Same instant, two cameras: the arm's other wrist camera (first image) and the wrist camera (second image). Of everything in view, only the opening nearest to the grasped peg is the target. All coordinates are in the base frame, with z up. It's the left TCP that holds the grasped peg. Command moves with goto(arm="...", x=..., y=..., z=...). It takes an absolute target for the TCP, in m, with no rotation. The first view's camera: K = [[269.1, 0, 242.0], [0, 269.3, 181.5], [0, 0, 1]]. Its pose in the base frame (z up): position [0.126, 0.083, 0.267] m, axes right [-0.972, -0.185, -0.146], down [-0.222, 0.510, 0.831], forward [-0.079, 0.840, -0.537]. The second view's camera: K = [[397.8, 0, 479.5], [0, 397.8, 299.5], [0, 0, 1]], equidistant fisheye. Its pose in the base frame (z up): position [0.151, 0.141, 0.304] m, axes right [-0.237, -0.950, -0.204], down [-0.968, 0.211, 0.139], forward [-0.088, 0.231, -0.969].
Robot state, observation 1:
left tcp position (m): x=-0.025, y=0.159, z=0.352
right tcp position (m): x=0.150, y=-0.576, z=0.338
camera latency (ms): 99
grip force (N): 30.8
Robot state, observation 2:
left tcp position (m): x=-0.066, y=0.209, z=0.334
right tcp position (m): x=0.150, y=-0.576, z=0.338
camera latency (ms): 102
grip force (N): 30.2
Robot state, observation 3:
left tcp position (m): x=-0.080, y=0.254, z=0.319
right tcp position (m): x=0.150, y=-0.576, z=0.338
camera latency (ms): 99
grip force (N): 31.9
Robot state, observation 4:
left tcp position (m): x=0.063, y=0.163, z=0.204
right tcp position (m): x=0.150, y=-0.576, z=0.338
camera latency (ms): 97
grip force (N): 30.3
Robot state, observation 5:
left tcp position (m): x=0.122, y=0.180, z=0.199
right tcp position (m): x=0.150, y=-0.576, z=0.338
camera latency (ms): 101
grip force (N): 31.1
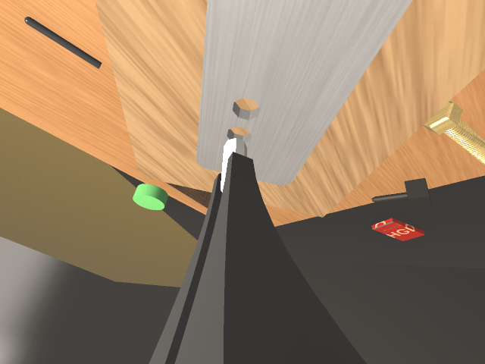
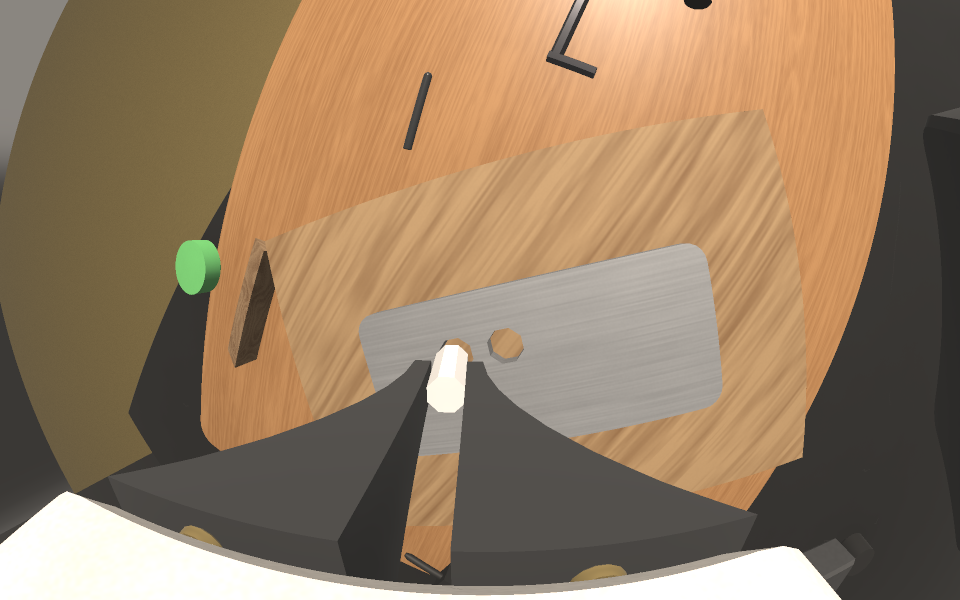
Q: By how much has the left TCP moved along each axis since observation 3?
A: x=0.202, y=-0.074, z=-0.120
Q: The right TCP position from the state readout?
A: x=0.150, y=-0.576, z=0.338
